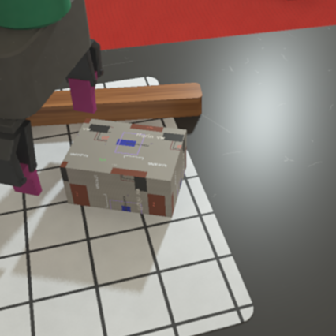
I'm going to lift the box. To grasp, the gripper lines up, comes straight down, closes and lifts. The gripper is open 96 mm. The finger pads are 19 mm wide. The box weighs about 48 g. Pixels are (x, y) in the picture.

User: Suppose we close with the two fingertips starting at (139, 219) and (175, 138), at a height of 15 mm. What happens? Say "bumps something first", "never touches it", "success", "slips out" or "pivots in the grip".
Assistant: success
